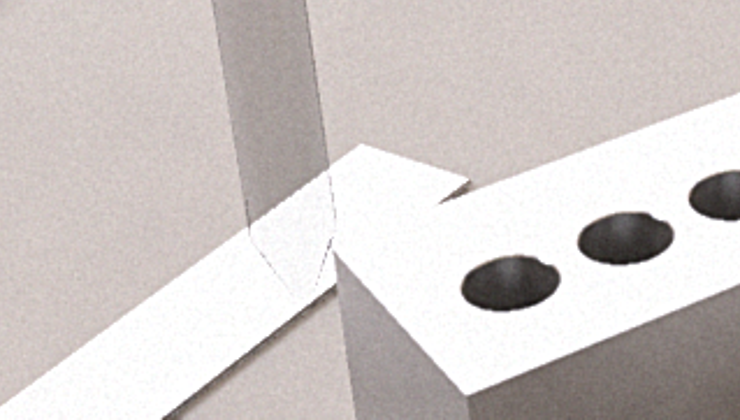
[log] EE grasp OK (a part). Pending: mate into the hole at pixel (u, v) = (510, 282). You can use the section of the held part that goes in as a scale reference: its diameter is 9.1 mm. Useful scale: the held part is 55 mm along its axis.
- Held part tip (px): (303, 294)
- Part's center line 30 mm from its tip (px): (266, 48)
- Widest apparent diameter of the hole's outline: 99 px
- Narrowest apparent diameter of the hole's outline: 56 px
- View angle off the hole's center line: 56°
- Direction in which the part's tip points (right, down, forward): [0.02, 0.90, 0.44]
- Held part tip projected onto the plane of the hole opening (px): (314, 372)
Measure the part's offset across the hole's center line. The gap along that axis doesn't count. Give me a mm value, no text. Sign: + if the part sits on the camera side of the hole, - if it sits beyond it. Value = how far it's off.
11.0
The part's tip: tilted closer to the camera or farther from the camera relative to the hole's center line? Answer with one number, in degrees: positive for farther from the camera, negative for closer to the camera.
0
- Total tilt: 0°
